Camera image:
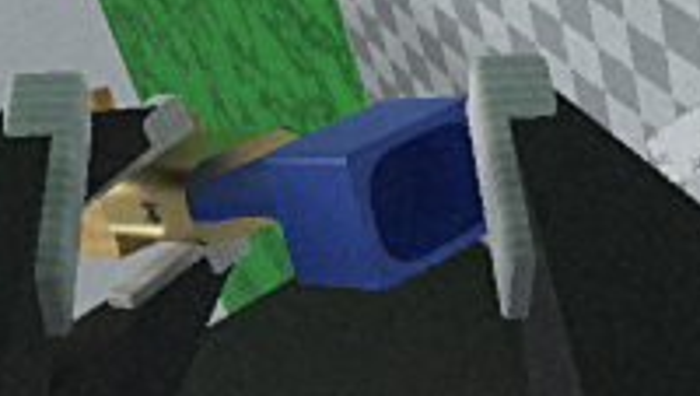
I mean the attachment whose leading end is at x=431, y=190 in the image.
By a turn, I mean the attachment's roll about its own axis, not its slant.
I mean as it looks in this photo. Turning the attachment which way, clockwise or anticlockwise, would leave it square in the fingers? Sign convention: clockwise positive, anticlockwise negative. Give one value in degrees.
-11.5
